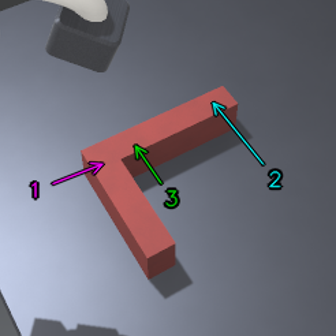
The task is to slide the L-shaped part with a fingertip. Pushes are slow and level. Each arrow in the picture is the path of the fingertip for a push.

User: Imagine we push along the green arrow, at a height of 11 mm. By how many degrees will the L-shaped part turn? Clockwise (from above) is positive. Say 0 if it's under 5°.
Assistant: 0

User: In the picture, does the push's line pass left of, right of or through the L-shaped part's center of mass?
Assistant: Through it

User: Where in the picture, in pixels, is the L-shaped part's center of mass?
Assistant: (151, 167)

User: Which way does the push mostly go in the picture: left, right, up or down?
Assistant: up
